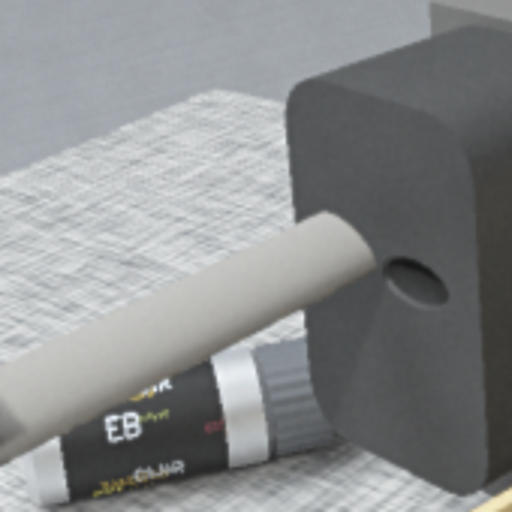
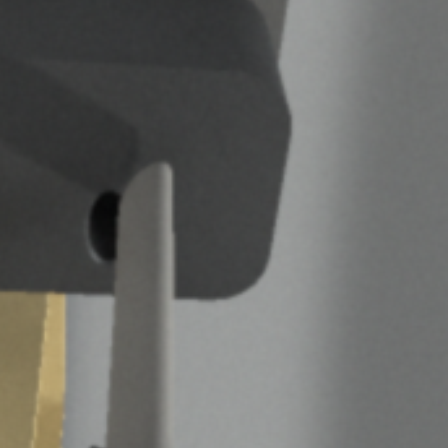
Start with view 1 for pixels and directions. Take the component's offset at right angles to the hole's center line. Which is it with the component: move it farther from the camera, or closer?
Move it closer to the camera, 5.5 mm.
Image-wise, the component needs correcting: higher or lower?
Lower
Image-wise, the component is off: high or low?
High
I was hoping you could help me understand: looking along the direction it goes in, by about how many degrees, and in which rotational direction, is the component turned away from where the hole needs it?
26° clockwise
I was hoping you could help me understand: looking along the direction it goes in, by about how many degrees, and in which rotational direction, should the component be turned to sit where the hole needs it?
26° counterclockwise
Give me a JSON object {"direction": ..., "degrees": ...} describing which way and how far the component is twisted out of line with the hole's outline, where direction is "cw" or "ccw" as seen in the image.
{"direction": "cw", "degrees": 26}
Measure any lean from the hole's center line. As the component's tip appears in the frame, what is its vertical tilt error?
Tip tilted up
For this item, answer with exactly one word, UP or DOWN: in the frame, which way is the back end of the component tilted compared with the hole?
DOWN
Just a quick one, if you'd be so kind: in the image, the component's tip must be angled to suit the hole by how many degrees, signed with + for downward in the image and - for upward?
+3°
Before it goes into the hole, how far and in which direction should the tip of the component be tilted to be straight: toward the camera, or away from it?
2° toward the camera
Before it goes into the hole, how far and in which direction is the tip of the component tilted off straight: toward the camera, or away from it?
2° away from the camera
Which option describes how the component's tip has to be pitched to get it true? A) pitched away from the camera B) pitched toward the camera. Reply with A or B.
B
